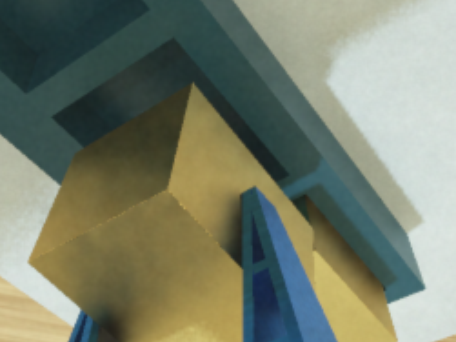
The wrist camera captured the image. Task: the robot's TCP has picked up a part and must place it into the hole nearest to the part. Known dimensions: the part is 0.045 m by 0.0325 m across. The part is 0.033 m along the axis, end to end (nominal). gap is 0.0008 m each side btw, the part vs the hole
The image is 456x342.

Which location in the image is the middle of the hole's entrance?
(175, 147)

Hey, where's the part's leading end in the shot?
(195, 191)

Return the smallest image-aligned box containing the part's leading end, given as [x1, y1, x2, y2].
[74, 82, 312, 277]

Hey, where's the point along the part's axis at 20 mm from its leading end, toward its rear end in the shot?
(183, 256)

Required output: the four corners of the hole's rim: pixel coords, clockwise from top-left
(50, 117), (173, 37), (290, 175), (176, 232)

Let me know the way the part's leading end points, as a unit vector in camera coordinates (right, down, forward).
[0.13, -0.61, 0.79]

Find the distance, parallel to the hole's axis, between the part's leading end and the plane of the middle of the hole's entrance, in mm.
11 mm

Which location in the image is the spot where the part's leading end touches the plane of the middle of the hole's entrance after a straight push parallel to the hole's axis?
(194, 159)

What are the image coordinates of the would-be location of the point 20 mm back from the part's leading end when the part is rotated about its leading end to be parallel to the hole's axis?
(196, 261)

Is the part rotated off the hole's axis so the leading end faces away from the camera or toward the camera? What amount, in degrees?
away, 3.6°

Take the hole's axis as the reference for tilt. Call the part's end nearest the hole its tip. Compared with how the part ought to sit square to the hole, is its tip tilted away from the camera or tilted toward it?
Away from the camera

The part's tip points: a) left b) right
b

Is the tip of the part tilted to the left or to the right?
The tip is tilted to the right.

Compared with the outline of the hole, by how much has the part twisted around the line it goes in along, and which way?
Anticlockwise, 1.6°.

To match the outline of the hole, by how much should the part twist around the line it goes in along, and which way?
Clockwise, 1.6°.

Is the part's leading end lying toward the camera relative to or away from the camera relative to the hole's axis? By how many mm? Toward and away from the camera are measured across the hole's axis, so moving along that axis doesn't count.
away, 4 mm

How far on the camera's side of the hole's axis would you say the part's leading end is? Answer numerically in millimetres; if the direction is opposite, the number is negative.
-4
